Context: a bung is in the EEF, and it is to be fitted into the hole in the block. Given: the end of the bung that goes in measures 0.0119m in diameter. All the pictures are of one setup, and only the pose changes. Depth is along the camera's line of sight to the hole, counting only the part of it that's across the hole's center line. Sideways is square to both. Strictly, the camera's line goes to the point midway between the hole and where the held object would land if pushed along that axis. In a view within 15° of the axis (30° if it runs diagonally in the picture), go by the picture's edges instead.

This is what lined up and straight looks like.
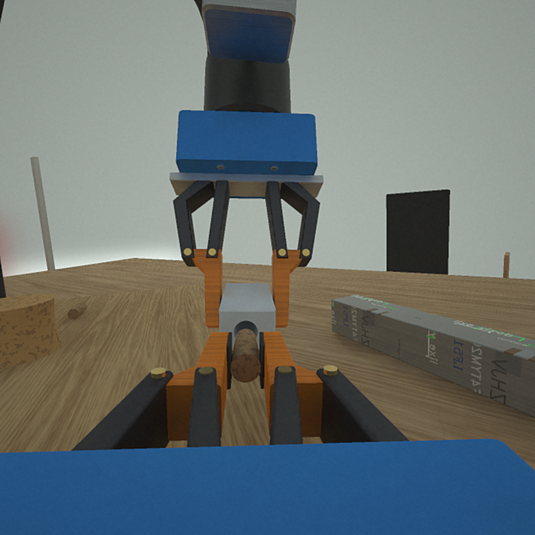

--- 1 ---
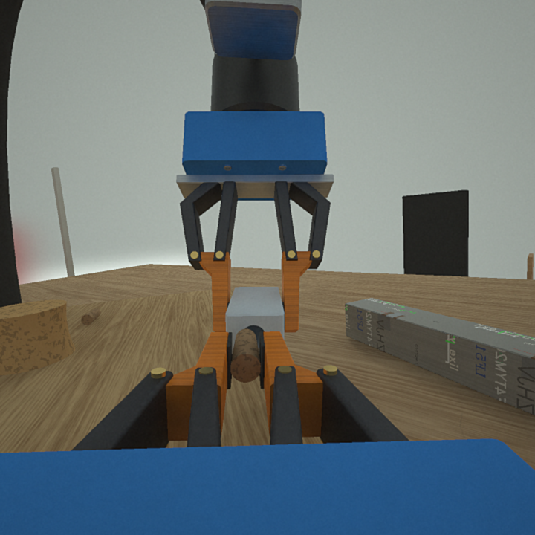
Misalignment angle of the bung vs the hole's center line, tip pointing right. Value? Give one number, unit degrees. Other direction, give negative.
-3
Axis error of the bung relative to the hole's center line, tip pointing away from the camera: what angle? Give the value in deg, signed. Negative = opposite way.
-1

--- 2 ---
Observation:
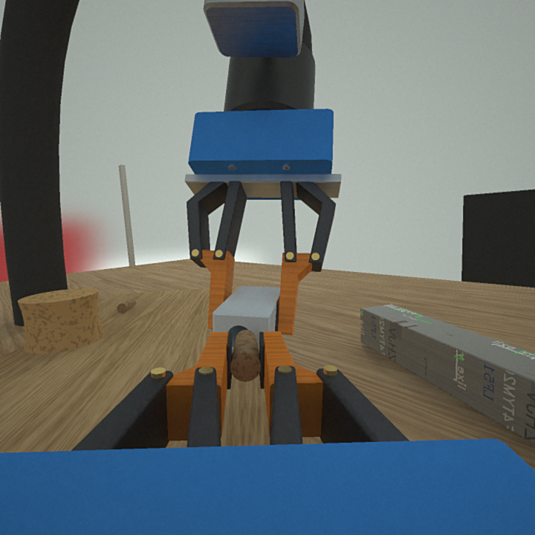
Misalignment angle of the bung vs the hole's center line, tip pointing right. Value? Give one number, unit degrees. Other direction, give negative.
-9
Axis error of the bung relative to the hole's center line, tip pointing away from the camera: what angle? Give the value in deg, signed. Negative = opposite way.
7

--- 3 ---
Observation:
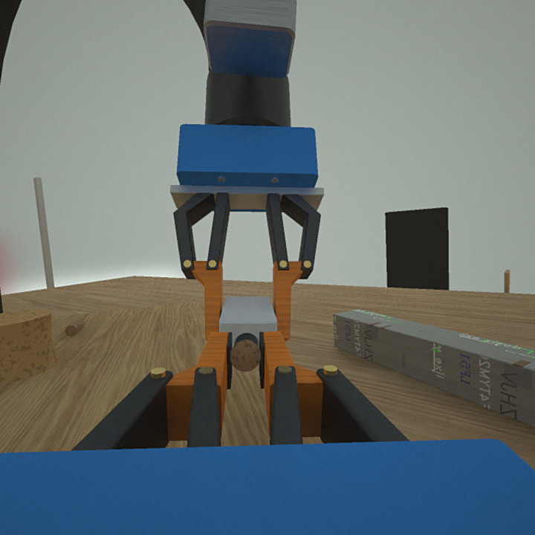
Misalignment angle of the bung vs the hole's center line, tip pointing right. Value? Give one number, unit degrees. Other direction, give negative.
1
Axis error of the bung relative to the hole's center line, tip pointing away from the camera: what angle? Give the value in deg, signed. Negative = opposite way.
16

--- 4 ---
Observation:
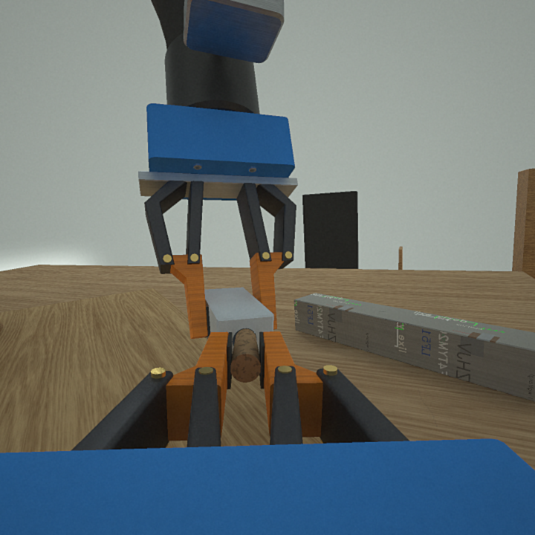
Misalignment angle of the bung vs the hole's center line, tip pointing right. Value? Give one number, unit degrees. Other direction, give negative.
14

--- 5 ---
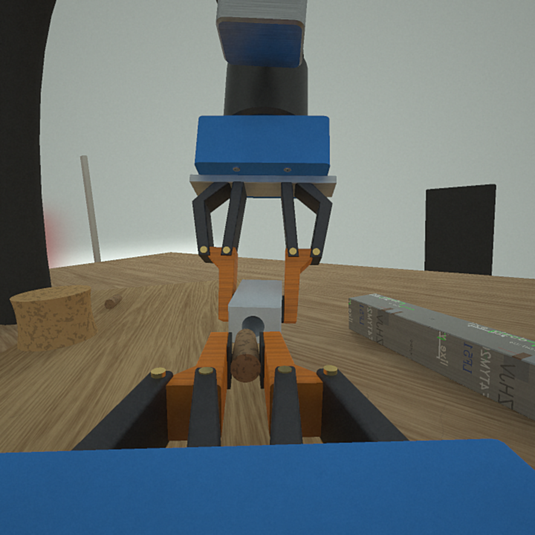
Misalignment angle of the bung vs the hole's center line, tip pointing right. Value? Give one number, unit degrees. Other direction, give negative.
-6
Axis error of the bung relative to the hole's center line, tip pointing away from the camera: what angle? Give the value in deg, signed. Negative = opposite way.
2

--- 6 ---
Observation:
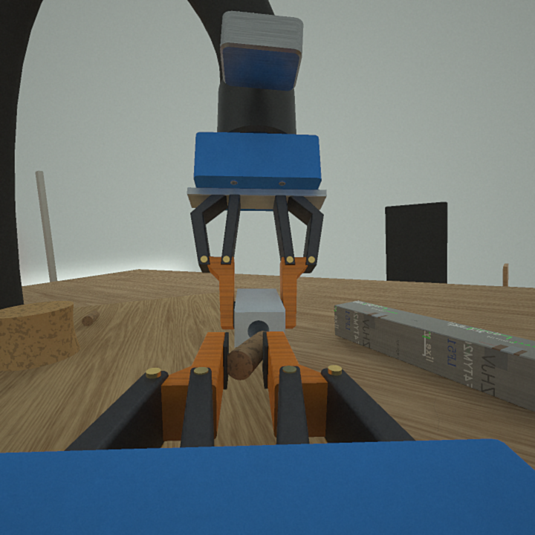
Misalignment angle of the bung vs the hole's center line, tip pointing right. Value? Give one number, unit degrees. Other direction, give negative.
21
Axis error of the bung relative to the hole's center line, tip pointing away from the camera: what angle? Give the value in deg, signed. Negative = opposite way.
4

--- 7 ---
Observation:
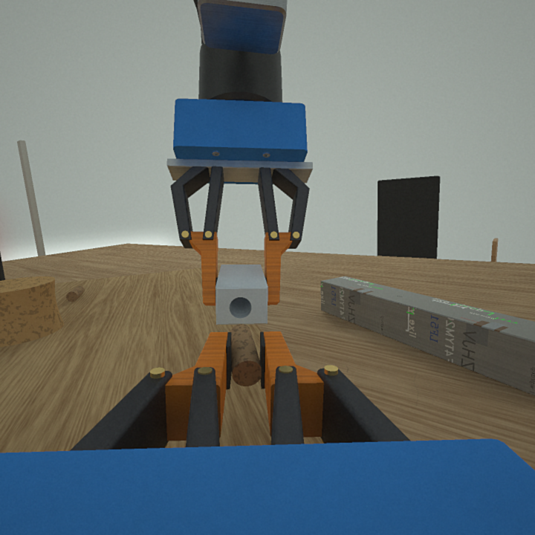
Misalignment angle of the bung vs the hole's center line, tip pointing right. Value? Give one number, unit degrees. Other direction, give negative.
-4
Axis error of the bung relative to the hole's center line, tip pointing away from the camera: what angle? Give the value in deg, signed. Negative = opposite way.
-8
